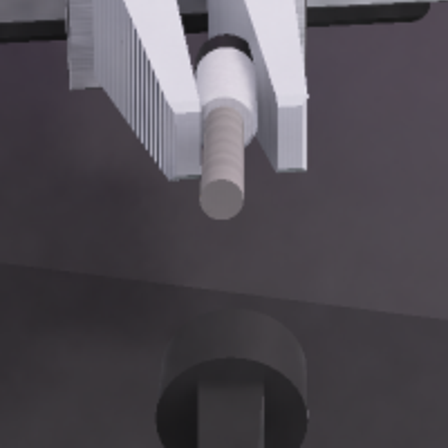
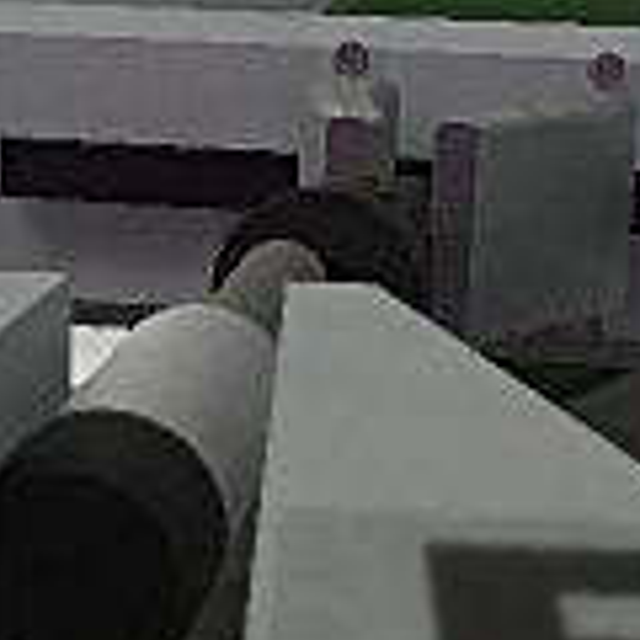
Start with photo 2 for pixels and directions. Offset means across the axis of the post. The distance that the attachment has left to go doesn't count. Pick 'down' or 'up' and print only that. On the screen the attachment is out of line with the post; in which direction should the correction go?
up

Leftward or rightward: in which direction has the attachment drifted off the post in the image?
Leftward

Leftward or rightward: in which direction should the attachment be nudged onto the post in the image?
Rightward

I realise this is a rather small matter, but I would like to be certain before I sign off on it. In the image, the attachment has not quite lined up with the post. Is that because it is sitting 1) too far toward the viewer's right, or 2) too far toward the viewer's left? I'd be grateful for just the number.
2

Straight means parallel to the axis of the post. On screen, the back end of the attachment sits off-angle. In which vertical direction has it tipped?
Down

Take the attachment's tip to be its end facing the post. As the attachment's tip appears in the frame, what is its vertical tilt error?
Tip tilted up
